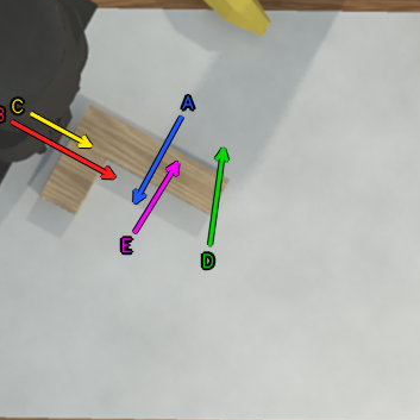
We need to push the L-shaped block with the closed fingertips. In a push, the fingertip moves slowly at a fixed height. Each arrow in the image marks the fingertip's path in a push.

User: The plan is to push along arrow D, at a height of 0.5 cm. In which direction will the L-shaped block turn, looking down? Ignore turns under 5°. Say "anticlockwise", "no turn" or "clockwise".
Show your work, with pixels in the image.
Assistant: The push goes from (210, 244) to (223, 149).
In the image, it goes mostly up.
The center of mass is at (128, 165).
The push's line passes right of the center of mass.
Pushing up, right of the center of mass, turns it counterclockwise.
Answer: anticlockwise
